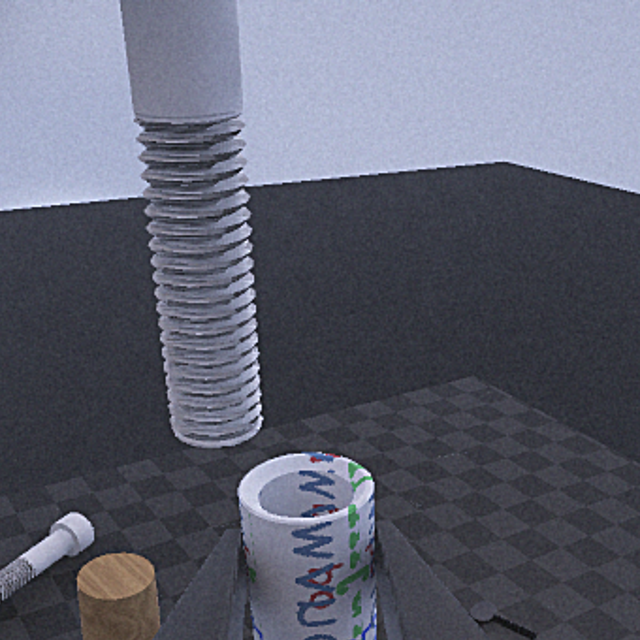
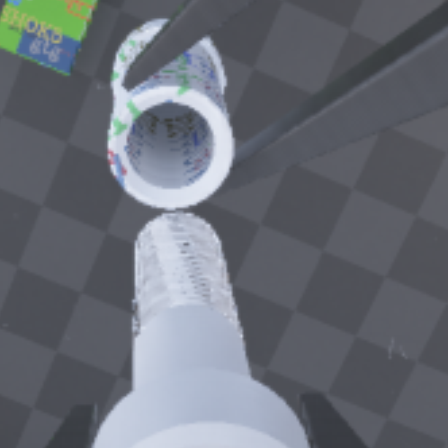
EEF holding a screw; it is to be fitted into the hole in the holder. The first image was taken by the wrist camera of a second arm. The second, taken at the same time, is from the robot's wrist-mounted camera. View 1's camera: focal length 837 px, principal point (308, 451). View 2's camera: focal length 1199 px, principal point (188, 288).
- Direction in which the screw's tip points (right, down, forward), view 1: [0.02, 0.86, 0.52]
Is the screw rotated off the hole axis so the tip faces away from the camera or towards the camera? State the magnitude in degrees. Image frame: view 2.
Away, 3 deg
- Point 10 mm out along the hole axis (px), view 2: (171, 163)
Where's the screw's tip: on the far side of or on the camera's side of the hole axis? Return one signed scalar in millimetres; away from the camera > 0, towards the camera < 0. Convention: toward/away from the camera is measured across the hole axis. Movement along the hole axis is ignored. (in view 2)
17.5
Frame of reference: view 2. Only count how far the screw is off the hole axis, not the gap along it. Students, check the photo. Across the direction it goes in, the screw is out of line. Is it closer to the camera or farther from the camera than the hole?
Farther
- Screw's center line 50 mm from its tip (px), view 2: (188, 352)
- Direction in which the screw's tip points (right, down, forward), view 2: [-0.04, -0.31, 0.95]
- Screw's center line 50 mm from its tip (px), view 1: (189, 121)
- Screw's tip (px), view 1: (217, 426)
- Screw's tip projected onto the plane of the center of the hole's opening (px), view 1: (221, 462)
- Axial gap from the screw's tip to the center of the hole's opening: 7.1 mm
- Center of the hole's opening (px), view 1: (305, 484)
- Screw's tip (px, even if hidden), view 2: (178, 253)
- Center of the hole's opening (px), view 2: (170, 148)
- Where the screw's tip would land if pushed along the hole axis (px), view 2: (177, 240)
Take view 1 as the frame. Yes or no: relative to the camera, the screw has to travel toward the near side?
Yes
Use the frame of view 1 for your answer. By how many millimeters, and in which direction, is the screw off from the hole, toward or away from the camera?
10.4 mm away from the camera
